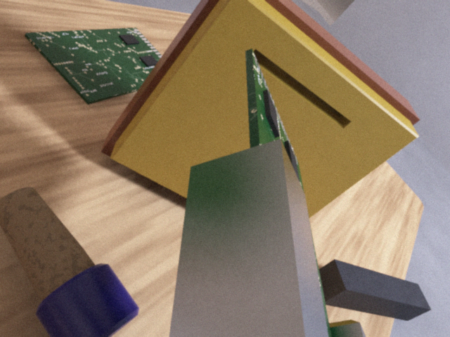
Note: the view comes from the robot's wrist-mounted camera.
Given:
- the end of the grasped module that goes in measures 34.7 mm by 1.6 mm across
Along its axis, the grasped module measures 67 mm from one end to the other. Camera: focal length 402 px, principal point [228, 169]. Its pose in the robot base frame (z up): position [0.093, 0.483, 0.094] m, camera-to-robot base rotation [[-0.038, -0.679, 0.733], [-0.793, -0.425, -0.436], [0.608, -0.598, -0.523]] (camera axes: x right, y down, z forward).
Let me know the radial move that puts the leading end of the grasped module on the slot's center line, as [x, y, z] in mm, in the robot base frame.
[-0.5, -8.8, 3.3]
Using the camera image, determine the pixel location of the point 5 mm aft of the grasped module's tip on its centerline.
[276, 123]
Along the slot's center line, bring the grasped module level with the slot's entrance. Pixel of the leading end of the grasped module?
[270, 82]
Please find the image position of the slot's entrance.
[302, 91]
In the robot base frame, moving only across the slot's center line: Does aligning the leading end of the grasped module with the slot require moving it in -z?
No
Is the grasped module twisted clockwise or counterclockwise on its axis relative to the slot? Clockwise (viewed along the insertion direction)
Clockwise
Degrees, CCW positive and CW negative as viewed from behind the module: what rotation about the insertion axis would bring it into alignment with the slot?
30°
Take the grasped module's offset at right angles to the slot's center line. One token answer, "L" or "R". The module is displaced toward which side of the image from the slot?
L
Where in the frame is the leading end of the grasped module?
[274, 112]
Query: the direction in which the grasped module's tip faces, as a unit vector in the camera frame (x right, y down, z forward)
[0.01, -0.65, 0.76]
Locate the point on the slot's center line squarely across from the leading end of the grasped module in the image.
[310, 121]
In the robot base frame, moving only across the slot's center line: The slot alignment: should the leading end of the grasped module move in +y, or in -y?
-y
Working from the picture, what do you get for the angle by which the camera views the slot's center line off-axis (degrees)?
31 degrees
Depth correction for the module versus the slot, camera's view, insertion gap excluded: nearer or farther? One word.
farther
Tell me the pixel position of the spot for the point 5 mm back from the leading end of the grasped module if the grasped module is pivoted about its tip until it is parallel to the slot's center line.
[276, 123]
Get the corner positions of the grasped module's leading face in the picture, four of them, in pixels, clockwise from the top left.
[245, 50], [252, 47], [298, 162], [292, 163]
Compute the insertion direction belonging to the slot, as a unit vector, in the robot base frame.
[1.00, -0.06, 0.00]
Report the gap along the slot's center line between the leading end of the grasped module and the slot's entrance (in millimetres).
14.8 mm
